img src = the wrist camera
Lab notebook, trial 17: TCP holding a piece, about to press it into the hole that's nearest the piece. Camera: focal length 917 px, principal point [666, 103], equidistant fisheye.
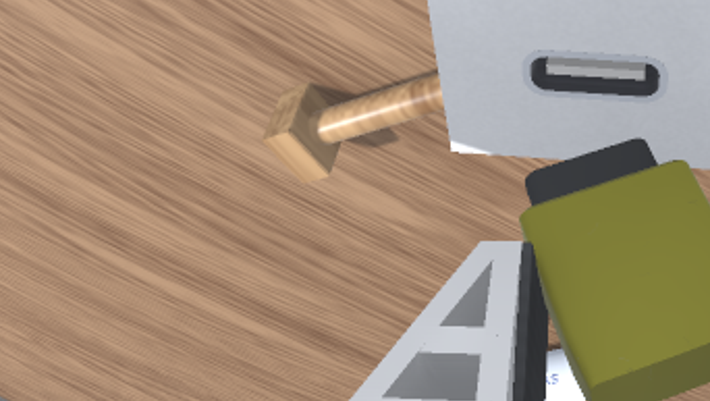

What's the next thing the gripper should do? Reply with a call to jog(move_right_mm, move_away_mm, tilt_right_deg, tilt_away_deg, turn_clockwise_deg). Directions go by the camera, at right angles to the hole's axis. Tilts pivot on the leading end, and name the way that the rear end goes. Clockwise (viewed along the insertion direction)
jog(-0.4, -4.0, -25, 1, 4)

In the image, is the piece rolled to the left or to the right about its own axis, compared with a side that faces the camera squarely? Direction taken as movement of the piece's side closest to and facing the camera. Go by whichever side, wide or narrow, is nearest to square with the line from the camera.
Right

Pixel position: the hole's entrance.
[594, 76]

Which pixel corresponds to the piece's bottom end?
[586, 166]

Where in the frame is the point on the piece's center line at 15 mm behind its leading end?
[630, 264]

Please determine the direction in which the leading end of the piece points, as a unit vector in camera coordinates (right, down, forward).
[-0.38, -0.69, 0.61]

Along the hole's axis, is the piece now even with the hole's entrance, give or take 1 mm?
No

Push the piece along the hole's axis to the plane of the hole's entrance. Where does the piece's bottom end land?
[595, 99]

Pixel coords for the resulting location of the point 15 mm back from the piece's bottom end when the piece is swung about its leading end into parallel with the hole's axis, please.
[573, 267]

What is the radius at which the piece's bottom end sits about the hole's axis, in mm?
4.0 mm
